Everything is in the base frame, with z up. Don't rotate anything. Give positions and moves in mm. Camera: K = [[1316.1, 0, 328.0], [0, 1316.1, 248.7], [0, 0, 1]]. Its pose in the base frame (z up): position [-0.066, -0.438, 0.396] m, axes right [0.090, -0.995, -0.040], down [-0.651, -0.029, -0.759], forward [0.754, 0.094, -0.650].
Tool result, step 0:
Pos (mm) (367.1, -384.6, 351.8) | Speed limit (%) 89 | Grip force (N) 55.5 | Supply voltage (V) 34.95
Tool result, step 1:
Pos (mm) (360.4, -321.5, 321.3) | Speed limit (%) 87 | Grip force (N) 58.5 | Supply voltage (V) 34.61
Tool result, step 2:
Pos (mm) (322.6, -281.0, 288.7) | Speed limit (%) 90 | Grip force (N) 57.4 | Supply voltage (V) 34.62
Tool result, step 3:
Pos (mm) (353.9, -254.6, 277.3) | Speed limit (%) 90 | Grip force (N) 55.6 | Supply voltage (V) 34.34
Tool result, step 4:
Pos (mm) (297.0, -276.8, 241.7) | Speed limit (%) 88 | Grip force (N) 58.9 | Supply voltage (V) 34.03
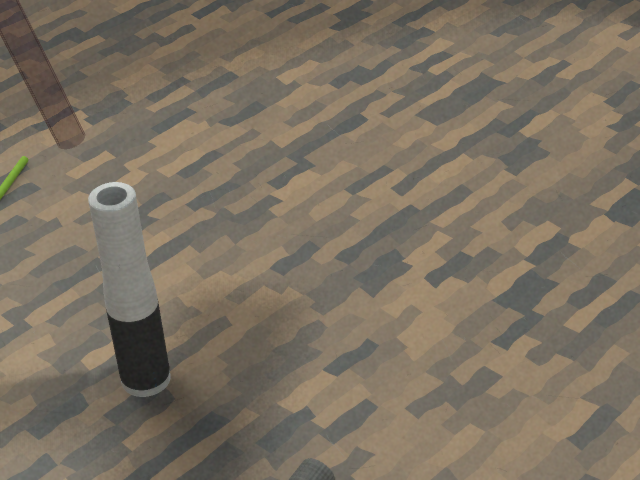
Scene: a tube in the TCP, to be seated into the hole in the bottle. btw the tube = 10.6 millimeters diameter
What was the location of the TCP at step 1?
(360.4, -321.5, 321.3)
